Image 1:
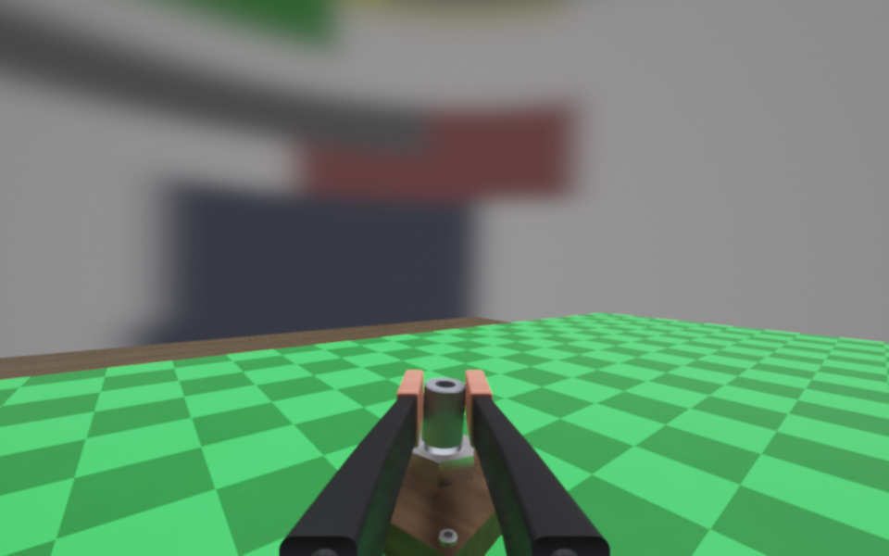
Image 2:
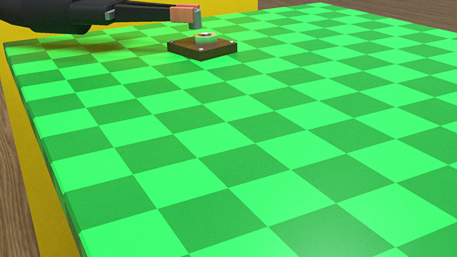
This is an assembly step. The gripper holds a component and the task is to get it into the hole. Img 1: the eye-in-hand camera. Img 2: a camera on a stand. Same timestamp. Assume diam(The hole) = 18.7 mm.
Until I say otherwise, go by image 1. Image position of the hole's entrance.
(442, 444)

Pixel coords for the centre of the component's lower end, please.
(442, 438)

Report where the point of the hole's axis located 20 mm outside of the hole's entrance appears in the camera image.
(443, 403)

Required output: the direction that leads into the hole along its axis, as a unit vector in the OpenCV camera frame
[-0.02, 1.00, 0.02]

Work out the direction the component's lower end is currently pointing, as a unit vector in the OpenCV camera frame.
[-0.06, 1.00, 0.05]

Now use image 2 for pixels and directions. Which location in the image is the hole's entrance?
(205, 34)

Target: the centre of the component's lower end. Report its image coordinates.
(195, 27)

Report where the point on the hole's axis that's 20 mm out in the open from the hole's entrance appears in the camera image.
(204, 20)

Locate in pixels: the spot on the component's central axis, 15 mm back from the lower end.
(194, 17)

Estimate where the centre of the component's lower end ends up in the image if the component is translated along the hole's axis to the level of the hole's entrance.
(195, 34)

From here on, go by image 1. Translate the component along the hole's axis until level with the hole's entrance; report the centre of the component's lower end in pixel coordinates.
(441, 458)

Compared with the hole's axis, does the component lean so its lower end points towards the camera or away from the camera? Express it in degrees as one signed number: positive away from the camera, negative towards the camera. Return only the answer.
2

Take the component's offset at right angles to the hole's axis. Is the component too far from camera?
No

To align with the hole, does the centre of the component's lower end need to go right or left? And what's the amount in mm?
Right, 0.3 mm

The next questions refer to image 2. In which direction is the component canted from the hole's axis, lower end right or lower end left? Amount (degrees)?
Right, 2°

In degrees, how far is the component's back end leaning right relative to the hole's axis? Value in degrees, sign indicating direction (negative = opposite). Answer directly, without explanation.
-2
